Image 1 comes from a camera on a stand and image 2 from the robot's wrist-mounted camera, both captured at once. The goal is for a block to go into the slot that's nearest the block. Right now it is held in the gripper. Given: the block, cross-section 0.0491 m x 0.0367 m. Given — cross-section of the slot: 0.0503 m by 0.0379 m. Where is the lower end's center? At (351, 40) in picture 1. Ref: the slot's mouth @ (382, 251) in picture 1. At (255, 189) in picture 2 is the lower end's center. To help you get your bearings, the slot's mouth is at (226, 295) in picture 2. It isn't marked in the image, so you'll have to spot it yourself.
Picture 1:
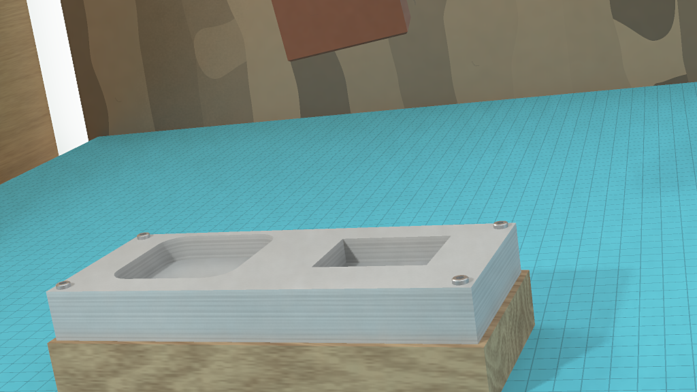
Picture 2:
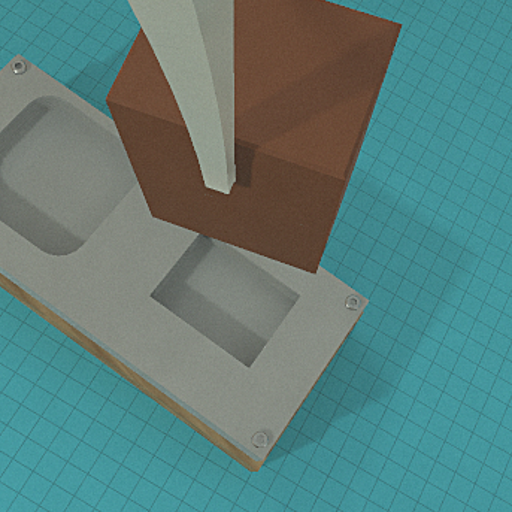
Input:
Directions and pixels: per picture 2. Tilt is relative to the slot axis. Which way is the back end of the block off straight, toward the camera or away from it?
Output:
Toward the camera, by 2°.
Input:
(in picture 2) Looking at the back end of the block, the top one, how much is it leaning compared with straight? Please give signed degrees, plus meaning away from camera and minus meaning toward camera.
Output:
-2°
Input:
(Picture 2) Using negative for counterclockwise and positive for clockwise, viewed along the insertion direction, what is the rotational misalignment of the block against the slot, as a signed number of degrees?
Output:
-15°
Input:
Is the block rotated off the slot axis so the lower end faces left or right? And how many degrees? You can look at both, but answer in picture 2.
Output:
right, 6°
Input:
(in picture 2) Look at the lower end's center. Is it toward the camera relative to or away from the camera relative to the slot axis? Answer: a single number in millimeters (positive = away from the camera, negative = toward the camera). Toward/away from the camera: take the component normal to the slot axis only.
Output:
7.7
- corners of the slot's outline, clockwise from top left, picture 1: (311, 267), (342, 238), (451, 235), (426, 265)
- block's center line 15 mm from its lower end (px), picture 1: (342, 4)
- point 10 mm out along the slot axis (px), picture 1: (379, 228)
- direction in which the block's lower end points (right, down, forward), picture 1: [0.25, 0.93, 0.28]
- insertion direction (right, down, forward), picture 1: [0.14, 0.96, 0.25]
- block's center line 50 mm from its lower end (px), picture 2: (256, 95)
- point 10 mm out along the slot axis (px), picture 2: (228, 289)
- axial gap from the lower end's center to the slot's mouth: 89.2 mm
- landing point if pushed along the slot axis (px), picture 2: (229, 278)
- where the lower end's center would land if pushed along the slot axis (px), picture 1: (380, 246)
